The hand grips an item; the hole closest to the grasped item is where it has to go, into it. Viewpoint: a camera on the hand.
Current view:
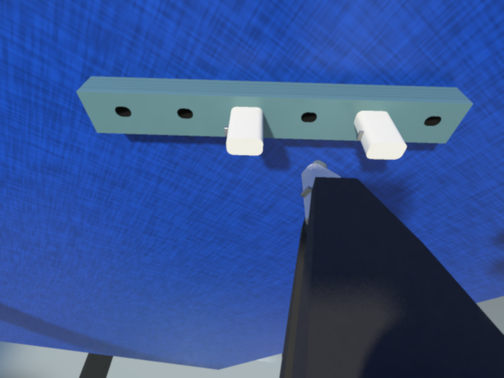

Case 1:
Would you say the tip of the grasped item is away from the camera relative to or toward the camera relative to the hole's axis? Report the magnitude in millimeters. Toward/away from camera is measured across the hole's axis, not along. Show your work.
Tip at (319, 165), hole at (308, 117)
Gap along the axis ≈ 30.5 mm
Pushed straight in, it lands at (310, 122)
Its miss has a component of 5.6 px away from the camera
Scale that way ≈ 1.78 px/mm
Offset = 5.6 / 1.78 = 3.1 mm
=> Away, 3.1 mm

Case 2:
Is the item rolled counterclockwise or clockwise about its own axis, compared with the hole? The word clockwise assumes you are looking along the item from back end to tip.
Clockwise

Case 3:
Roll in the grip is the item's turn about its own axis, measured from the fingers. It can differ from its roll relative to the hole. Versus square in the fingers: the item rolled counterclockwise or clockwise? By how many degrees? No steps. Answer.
Clockwise, 29°
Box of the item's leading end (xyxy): [311, 160, 327, 171]
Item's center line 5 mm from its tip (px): (320, 173)
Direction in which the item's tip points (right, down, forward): [0.07, -0.68, 0.73]
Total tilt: 6°
